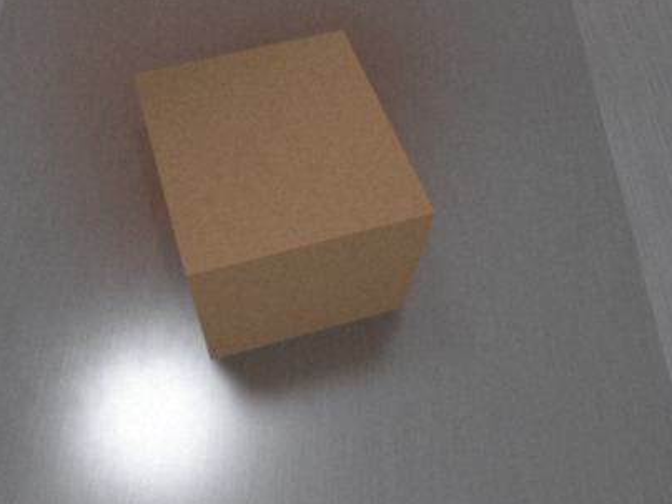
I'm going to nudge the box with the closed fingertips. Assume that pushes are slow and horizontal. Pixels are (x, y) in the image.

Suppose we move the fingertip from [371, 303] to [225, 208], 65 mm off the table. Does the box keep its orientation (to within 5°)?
No
